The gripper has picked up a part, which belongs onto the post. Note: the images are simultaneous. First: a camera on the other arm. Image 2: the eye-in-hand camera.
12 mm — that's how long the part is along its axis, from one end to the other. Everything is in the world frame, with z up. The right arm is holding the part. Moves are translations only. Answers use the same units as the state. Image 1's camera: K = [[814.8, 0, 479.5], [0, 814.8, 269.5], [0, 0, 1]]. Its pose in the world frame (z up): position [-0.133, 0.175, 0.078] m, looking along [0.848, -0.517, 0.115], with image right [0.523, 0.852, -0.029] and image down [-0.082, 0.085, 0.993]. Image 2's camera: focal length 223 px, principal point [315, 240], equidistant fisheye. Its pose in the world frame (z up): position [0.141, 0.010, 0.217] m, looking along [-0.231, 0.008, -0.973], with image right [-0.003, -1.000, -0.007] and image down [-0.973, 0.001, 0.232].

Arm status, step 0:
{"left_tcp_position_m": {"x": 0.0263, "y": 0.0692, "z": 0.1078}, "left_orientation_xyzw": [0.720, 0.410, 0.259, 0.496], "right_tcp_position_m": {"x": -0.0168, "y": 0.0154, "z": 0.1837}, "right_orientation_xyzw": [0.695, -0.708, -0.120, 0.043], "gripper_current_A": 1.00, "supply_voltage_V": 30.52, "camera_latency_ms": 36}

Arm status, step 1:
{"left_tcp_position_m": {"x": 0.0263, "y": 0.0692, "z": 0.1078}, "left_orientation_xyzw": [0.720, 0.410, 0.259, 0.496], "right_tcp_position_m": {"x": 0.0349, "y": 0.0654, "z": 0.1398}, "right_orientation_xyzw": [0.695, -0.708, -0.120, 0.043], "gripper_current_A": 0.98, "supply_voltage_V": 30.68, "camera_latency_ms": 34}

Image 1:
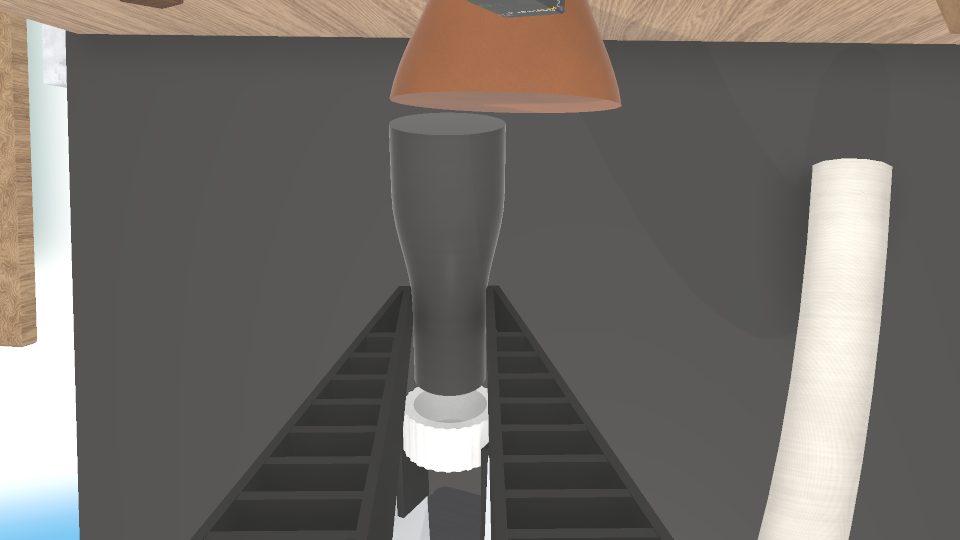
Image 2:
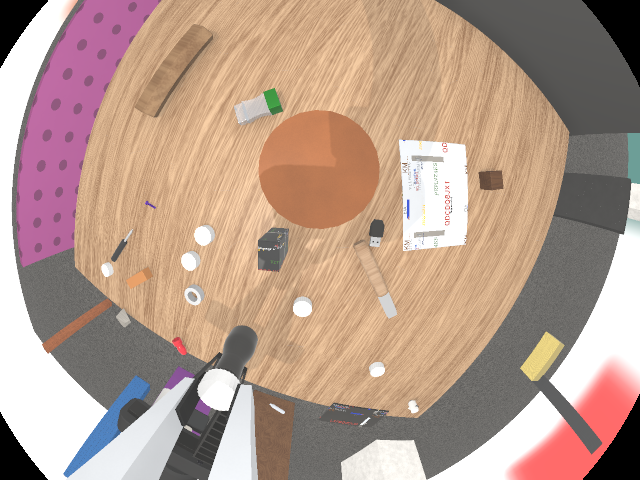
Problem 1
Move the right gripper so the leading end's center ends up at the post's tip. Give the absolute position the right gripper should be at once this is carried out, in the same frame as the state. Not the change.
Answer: {"x": 0.0333, "y": 0.0662, "z": 0.1332}

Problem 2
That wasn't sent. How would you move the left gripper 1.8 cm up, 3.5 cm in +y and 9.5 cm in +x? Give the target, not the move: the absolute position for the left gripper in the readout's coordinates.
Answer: {"x": 0.1213, "y": 0.1042, "z": 0.1258}
